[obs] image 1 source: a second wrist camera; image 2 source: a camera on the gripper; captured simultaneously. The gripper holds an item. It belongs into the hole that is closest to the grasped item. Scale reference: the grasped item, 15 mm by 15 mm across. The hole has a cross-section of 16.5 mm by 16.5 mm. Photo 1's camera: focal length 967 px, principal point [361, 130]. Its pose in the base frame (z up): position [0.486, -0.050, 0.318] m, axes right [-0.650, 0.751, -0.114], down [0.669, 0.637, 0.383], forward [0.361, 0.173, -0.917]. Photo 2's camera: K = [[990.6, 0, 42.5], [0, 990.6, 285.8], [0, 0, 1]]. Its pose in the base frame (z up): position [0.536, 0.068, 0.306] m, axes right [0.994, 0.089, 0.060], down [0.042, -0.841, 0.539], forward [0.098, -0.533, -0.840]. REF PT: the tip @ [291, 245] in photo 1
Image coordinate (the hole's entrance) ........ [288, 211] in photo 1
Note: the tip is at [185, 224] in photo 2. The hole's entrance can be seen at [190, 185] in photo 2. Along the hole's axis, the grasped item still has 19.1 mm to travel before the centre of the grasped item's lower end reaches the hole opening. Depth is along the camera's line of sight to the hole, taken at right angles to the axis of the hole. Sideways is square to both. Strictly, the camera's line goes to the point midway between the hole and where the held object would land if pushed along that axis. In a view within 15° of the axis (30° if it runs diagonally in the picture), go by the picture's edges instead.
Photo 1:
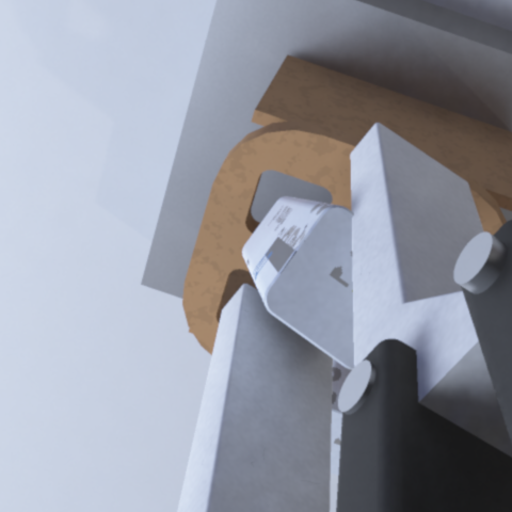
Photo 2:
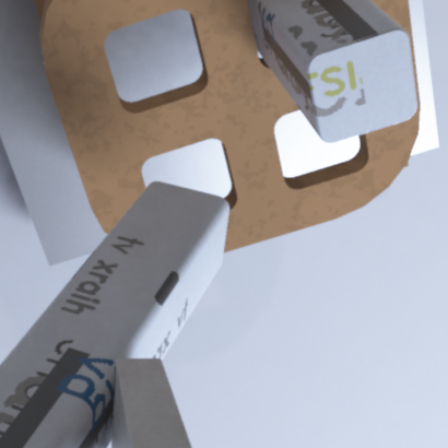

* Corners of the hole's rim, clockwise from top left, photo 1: [262, 166], [336, 191], [313, 254], [242, 230]
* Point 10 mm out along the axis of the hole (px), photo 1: [279, 233]
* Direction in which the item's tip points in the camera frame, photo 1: [-0.15, 0.05, 0.99]
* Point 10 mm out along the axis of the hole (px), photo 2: [200, 209]
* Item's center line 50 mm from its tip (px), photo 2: [62, 395]
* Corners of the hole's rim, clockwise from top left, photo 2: [138, 161], [222, 134], [240, 207], [159, 232]
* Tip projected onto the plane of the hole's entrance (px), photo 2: [167, 176]
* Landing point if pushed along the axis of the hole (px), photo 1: [307, 201]
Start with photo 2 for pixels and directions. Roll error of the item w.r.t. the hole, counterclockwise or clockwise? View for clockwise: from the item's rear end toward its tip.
Clockwise
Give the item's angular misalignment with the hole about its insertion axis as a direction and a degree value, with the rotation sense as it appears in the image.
clockwise 19 deg
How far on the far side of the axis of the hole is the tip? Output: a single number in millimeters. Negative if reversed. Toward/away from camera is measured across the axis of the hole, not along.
-4
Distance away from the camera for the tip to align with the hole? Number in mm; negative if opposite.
4
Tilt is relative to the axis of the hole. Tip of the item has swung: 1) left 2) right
2
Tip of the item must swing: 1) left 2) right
1
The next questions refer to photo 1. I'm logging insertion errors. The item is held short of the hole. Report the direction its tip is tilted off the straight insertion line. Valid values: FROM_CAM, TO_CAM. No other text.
FROM_CAM
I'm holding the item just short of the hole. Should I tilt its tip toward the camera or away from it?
Toward the camera.
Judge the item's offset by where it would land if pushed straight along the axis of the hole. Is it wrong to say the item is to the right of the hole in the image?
No
